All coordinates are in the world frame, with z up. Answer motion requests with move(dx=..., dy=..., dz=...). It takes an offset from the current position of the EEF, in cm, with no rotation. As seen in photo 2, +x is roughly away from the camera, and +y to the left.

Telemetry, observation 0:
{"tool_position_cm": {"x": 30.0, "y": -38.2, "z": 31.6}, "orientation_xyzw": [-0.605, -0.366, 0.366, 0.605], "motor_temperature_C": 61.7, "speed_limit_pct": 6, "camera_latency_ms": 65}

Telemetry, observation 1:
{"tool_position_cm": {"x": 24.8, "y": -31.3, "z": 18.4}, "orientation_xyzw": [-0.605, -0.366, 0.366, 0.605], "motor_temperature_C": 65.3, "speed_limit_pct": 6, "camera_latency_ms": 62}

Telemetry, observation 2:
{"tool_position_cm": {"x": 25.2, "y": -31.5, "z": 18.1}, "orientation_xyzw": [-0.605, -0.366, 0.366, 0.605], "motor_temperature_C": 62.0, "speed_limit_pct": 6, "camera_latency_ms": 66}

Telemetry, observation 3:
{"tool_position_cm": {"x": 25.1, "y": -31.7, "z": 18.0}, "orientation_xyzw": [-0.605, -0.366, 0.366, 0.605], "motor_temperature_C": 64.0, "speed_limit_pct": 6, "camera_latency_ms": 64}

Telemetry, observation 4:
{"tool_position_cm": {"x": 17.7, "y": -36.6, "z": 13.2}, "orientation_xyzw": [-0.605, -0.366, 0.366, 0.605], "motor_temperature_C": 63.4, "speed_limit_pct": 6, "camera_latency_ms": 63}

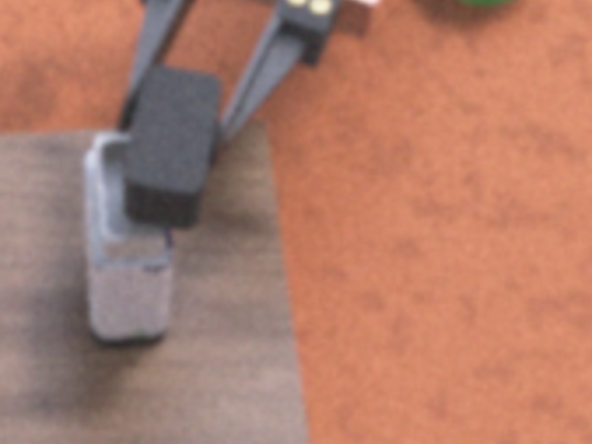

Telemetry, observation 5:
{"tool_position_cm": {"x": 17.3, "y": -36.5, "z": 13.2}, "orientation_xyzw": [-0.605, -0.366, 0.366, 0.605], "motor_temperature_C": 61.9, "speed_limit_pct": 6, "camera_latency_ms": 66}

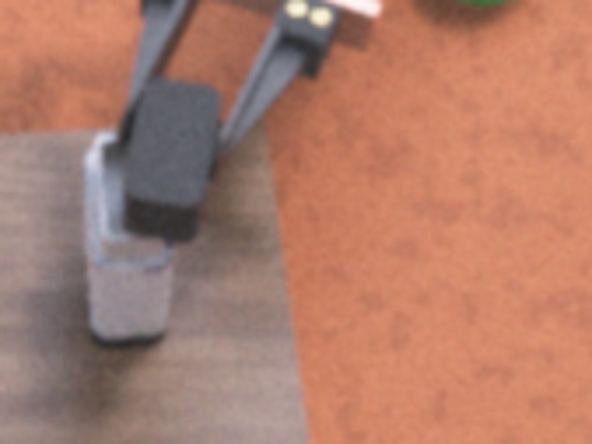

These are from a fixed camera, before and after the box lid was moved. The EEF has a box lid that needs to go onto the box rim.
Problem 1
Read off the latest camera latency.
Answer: 66 ms
